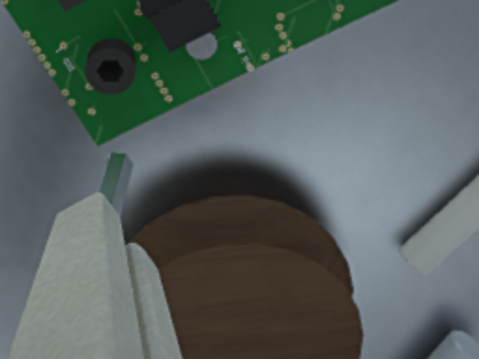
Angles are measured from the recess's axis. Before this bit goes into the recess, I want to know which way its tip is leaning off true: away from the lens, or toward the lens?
Toward the lens
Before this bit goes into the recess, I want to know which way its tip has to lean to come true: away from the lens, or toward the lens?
Away from the lens
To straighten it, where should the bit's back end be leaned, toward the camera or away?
It should be leaned toward the camera.
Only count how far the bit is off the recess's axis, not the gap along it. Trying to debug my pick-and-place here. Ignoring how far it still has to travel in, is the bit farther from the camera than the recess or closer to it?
Closer
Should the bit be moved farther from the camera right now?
Yes
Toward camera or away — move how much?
2.2 mm away from the camera.
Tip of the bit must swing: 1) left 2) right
1
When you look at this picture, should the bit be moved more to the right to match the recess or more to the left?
left
